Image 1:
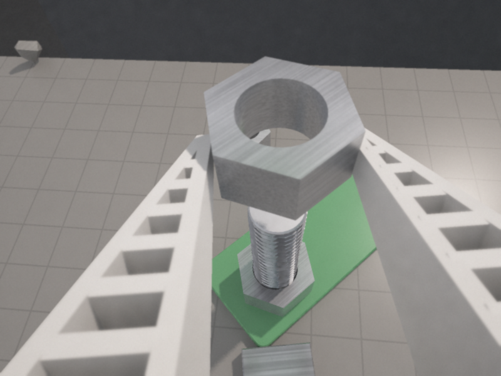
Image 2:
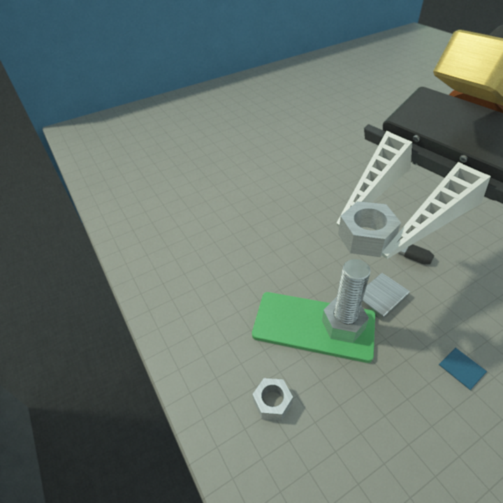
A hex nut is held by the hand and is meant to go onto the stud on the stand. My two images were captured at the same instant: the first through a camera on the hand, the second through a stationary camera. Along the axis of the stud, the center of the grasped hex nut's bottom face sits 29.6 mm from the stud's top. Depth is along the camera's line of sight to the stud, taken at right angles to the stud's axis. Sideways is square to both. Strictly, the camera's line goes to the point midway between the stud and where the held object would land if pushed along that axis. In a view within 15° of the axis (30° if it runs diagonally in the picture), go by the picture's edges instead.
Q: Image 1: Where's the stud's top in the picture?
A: x=277, y=206
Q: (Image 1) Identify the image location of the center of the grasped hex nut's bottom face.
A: x=279, y=158
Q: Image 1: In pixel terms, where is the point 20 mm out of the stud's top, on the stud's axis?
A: x=278, y=172
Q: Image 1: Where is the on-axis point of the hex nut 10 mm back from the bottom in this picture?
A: x=280, y=132
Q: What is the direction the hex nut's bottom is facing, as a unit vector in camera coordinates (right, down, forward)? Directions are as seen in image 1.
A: [0.04, 0.54, 0.84]
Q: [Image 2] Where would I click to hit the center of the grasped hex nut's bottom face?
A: x=366, y=237
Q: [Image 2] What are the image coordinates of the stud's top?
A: x=356, y=268
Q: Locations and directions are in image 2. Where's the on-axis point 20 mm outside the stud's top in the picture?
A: x=361, y=249
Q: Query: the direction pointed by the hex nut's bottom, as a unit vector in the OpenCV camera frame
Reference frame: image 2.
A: [0.07, 0.67, 0.74]
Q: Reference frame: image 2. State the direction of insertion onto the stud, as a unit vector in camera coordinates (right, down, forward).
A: [0.05, 0.69, 0.73]
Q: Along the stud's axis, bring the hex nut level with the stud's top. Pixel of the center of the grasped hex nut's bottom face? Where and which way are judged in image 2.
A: x=359, y=267
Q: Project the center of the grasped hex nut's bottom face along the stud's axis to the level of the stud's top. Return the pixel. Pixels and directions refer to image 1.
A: x=277, y=212
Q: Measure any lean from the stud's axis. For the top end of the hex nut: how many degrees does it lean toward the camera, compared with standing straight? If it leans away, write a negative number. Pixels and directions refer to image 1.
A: -2°
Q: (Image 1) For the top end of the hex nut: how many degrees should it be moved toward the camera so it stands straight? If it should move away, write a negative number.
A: +2°
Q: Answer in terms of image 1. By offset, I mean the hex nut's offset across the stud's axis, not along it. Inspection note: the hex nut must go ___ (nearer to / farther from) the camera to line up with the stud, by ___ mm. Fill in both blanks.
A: Farther from, 2 mm
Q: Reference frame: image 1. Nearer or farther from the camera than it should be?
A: nearer
